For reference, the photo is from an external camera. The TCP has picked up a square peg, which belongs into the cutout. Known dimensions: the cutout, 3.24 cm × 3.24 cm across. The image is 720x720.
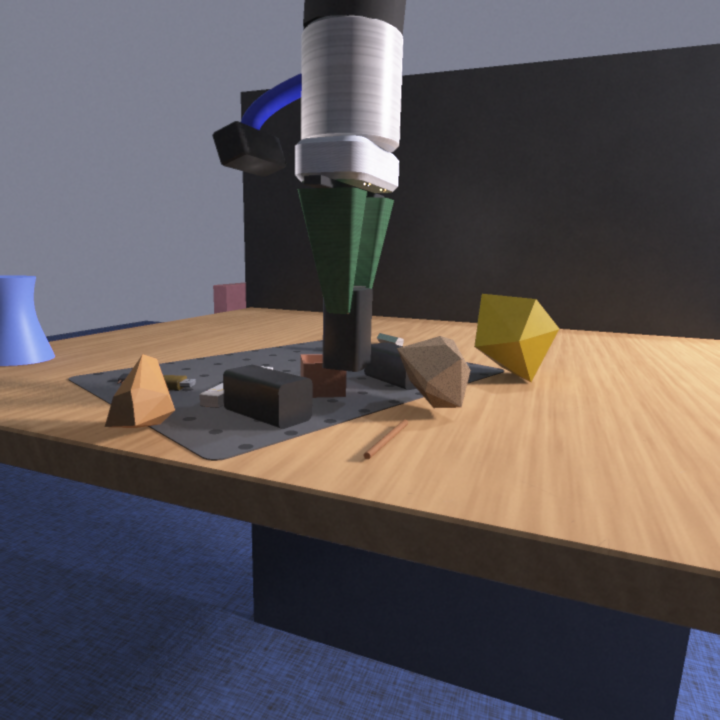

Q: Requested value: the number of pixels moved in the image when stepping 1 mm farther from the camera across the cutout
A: 0.2
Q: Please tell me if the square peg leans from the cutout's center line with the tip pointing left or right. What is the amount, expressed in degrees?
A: 0°
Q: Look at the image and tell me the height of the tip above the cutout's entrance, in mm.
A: 0 mm
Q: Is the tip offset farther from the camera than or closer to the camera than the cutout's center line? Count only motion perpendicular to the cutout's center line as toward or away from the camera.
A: closer
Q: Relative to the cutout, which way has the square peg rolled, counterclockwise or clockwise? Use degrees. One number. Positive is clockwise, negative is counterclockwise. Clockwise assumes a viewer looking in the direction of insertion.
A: 32
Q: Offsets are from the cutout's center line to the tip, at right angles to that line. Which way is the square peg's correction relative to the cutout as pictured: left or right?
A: Left
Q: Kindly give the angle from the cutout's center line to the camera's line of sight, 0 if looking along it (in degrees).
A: 78°
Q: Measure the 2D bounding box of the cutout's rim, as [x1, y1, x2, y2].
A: [303, 354, 344, 362]
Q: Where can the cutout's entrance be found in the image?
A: (322, 358)
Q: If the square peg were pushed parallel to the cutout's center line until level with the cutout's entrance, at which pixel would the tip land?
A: (346, 366)
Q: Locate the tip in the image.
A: (346, 366)
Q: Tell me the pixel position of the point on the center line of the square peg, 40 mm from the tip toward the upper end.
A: (347, 317)
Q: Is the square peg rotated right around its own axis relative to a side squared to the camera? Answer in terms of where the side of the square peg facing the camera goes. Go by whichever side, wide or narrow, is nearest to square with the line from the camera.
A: no
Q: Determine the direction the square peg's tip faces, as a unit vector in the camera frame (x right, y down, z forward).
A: [-0.02, 0.98, 0.21]
